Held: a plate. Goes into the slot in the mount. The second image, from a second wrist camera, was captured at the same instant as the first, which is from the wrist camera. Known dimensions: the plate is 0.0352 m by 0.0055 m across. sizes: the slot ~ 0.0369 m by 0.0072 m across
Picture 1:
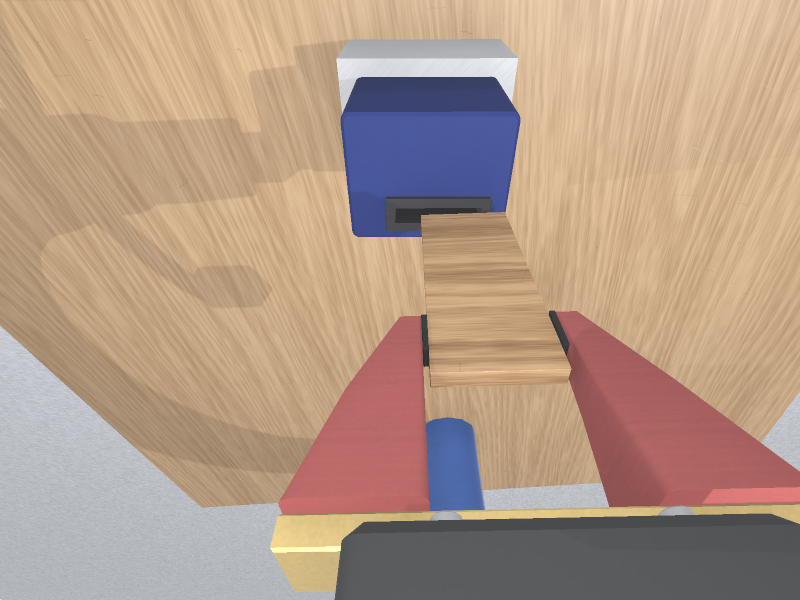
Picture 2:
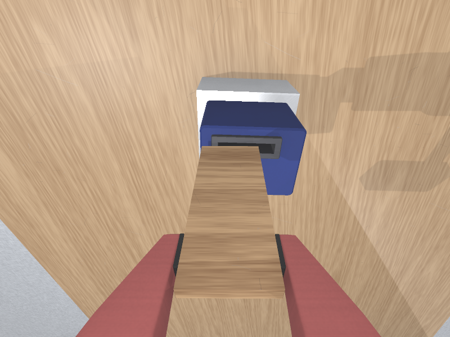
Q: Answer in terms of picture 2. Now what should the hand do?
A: Swing the plate's rear end 3° nearer to the camera, pivoting on its tip. Shift the plate 1.03 cm to the right and 0.14 cm further from the camera. Then slide it straight in.
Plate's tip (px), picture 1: (462, 219)
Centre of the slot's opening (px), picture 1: (437, 215)
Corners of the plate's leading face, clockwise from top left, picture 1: (421, 214), (504, 211), (503, 223), (421, 226)
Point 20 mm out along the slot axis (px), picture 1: (440, 241)
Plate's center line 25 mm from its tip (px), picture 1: (469, 249)
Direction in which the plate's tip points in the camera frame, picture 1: [0.00, -0.61, 0.80]
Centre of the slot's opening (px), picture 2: (246, 148)
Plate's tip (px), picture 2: (230, 149)
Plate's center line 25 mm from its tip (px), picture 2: (230, 173)
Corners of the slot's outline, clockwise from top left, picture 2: (217, 142), (275, 143), (273, 153), (217, 152)
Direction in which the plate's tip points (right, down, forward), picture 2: [0.00, -0.59, 0.81]
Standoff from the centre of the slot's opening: 0.29 cm
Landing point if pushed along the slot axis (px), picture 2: (230, 147)
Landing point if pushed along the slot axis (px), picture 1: (461, 215)
